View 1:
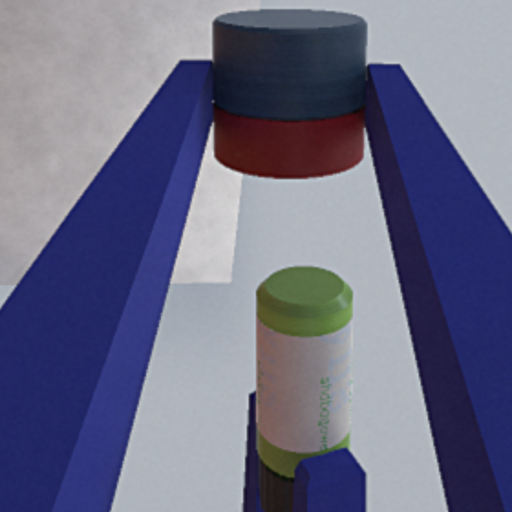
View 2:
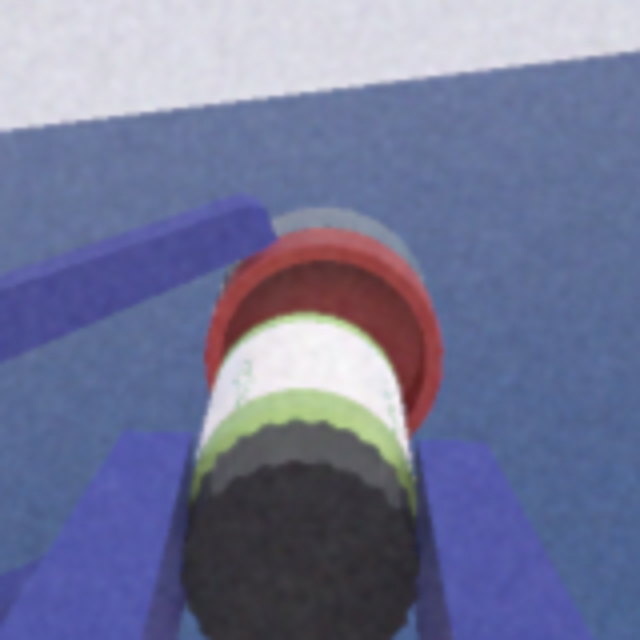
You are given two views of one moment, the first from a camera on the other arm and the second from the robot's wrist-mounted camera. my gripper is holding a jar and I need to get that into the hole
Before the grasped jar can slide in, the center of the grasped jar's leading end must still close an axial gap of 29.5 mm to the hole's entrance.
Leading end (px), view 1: [304, 284]
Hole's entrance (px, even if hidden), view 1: [288, 154]
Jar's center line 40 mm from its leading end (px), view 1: [303, 445]
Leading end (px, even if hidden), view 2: [306, 400]
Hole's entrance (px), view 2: [323, 361]
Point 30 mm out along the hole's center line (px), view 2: [324, 427]
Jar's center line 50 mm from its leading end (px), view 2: [300, 559]
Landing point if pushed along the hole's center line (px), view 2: [308, 338]
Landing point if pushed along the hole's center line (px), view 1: [306, 155]
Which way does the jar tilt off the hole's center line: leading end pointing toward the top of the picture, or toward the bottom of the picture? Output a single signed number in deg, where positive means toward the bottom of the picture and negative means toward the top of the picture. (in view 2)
0
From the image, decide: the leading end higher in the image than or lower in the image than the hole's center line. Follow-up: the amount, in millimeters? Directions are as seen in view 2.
Higher, 3.2 mm
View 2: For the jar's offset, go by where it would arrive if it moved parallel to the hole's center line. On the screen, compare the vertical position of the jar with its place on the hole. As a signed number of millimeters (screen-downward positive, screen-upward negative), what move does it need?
+3.2 mm
